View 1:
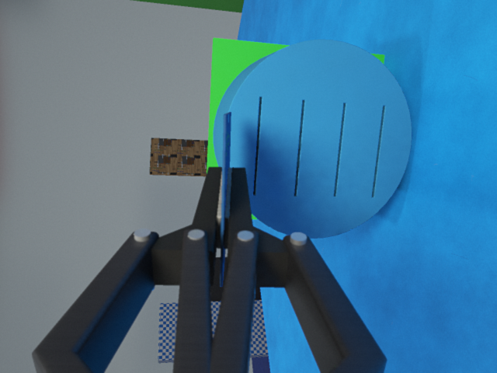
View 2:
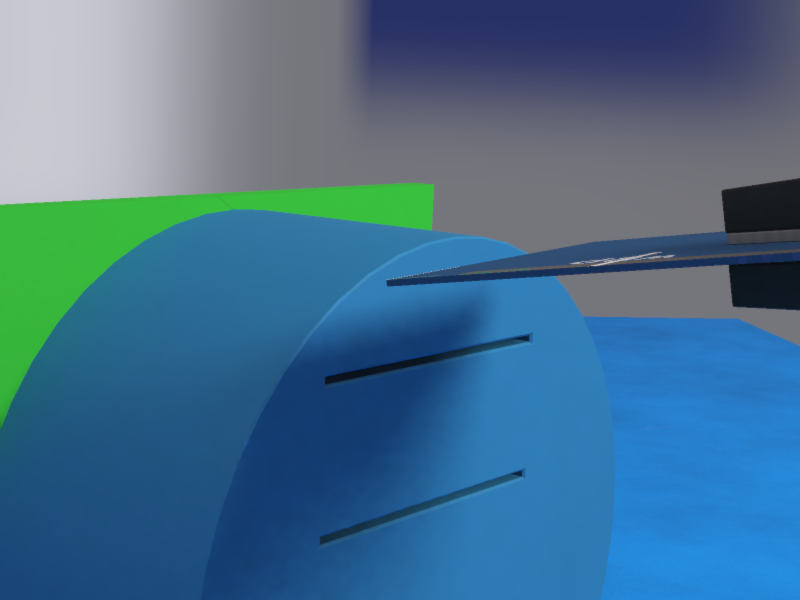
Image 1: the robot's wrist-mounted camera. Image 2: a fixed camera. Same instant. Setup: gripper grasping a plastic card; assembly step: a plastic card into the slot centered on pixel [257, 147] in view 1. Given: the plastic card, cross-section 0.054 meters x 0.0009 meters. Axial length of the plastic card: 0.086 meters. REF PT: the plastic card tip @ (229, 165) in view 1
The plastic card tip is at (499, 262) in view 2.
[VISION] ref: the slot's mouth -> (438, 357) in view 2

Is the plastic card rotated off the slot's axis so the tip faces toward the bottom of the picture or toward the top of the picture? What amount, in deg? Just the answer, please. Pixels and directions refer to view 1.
down, 1°

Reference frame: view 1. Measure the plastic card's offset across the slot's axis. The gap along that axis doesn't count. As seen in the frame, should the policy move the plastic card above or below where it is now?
Above

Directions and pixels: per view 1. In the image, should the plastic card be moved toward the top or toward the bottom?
Top

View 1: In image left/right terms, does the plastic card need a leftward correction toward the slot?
No

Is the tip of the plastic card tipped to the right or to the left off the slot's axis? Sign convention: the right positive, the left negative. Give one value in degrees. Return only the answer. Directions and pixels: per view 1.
10

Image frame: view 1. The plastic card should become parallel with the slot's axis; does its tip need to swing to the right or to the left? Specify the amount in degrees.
left, 10°

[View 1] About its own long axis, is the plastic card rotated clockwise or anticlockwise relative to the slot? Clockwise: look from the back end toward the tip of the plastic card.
anticlockwise

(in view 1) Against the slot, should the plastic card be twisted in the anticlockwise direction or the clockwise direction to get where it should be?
clockwise
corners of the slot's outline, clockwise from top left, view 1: (259, 99), (262, 99), (255, 193), (253, 192)
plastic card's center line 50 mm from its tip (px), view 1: (226, 183)
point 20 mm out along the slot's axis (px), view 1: (266, 151)
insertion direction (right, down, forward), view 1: [-0.19, -0.20, 0.96]
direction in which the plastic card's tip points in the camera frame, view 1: [-0.02, -0.19, 0.98]
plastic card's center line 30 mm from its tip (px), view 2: (682, 248)
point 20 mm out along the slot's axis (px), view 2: (542, 377)
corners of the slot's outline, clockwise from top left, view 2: (332, 376), (528, 335), (527, 342), (331, 384)
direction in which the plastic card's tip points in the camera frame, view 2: [-0.78, 0.04, 0.62]
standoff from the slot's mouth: 16.7 mm
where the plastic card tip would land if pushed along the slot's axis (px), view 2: (410, 250)
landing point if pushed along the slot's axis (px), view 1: (224, 161)

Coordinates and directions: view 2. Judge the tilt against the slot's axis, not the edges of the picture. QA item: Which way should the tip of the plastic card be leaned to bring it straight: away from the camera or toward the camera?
The tip should be leaned 2° toward the camera.
